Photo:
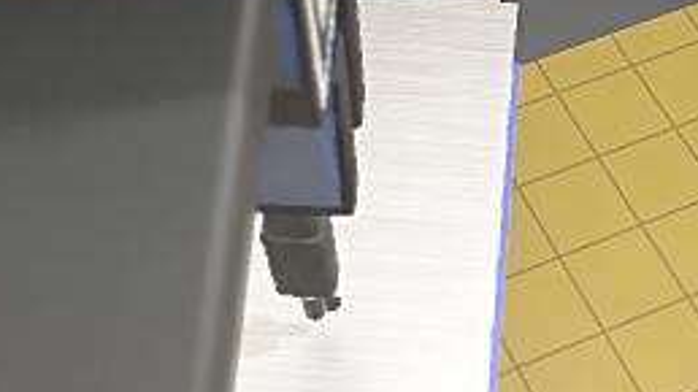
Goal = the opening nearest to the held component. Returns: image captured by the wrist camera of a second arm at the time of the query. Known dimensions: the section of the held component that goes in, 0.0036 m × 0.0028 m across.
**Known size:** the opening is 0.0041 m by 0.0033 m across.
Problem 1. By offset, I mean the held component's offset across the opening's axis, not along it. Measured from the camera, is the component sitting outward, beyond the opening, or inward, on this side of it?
Inward

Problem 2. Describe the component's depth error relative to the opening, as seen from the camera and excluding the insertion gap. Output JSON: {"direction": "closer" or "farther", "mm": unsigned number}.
{"direction": "closer", "mm": 4.1}

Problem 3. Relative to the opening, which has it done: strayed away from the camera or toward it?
toward

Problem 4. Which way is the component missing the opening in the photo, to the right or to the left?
It's missing it to the left.

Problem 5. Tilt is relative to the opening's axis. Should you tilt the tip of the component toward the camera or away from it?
toward

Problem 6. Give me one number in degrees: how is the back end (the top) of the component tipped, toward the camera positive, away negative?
+3°

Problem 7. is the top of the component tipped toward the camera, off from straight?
yes
